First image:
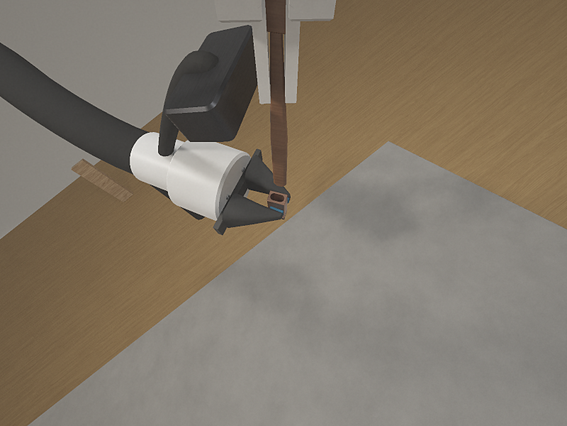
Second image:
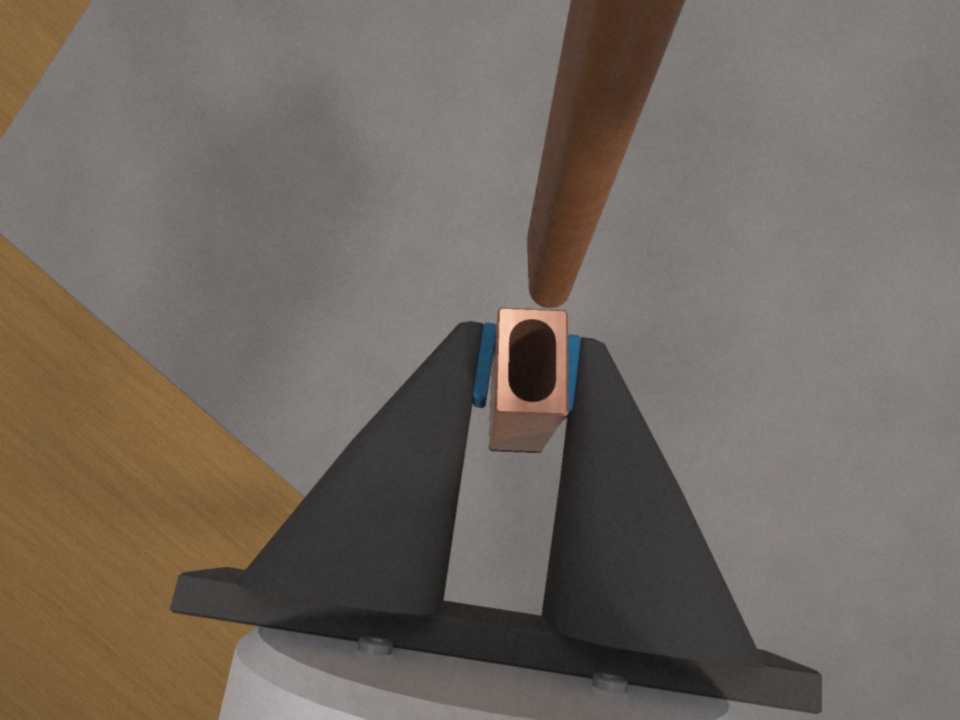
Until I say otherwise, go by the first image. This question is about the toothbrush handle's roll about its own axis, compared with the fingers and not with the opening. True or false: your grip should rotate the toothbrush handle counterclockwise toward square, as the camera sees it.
True
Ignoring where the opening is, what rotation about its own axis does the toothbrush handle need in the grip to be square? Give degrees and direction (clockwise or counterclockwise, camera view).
14.8° counterclockwise
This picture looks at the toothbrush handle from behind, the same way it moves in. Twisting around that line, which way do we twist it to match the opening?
Clockwise.
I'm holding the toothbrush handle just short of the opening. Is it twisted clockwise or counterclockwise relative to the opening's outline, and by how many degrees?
Counterclockwise, 3.0 degrees.
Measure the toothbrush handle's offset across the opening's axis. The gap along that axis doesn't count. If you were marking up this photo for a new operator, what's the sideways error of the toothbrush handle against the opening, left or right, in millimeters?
Right, 3 mm
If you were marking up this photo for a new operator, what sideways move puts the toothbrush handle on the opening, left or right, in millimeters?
Left, 3 mm
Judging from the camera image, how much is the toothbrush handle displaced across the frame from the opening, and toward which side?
3 mm toward the right
